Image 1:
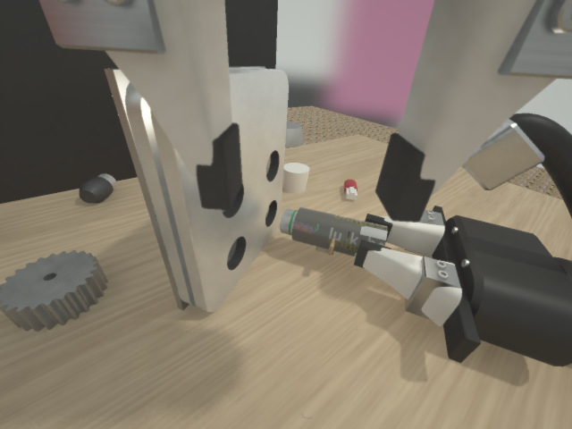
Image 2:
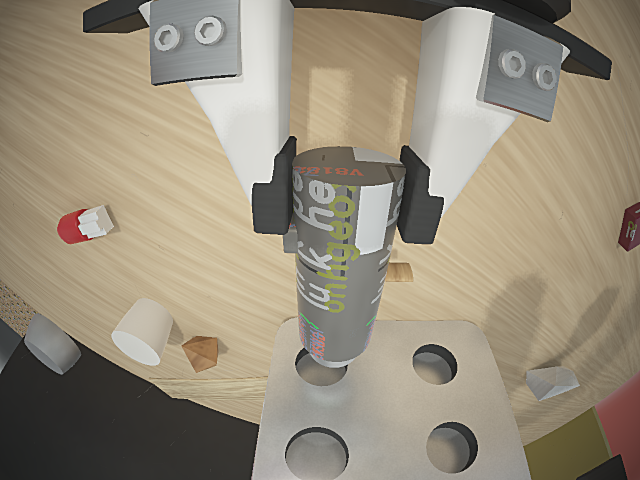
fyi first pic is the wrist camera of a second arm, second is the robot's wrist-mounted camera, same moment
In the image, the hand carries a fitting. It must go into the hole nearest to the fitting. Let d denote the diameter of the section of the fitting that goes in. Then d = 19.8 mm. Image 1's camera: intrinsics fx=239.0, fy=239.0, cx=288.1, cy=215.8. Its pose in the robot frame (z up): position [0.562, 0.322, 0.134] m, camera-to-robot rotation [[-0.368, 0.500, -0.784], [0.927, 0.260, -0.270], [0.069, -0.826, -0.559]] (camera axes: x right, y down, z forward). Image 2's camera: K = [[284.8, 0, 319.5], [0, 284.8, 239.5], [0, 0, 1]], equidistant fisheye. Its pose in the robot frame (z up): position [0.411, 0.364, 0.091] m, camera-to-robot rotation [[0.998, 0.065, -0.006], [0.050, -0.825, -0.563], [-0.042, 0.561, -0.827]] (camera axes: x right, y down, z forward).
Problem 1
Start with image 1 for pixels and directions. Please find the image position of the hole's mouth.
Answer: (271, 213)
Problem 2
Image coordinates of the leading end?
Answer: (284, 220)
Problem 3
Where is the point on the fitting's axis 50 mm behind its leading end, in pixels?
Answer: (348, 236)
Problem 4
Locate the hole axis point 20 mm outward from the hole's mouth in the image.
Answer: (294, 220)
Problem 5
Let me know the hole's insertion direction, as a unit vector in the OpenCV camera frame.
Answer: [-0.93, -0.26, 0.27]
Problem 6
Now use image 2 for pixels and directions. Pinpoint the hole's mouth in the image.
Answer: (321, 363)
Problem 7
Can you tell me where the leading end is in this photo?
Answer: (333, 347)
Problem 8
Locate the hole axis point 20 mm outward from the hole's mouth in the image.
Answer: (324, 336)
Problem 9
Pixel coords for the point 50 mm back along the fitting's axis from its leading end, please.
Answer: (343, 245)
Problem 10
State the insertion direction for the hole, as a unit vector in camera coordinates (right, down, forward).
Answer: [-0.05, 0.83, 0.56]
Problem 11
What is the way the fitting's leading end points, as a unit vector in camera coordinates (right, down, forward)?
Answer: [-0.02, 0.81, 0.58]
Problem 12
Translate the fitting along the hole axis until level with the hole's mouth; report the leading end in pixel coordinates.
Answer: (331, 363)
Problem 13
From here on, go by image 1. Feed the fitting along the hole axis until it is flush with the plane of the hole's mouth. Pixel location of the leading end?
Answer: (269, 216)
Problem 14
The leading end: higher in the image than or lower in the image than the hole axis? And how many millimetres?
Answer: lower, 2.4 mm
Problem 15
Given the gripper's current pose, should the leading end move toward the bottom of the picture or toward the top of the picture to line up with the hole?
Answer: up
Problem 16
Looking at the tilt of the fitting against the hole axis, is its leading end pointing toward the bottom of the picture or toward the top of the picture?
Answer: down
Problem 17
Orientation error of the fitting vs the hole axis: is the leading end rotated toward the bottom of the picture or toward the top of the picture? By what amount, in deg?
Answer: down, 2°
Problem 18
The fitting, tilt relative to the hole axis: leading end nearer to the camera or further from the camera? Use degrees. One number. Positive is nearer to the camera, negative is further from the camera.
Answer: 1
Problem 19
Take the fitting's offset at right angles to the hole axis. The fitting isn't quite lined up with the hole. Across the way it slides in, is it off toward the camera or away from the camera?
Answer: toward
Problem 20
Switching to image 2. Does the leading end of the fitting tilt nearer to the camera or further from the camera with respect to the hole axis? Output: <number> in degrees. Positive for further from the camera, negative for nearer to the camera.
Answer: 1
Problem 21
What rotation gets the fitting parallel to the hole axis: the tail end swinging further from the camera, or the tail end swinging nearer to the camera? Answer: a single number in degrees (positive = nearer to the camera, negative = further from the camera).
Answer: -1
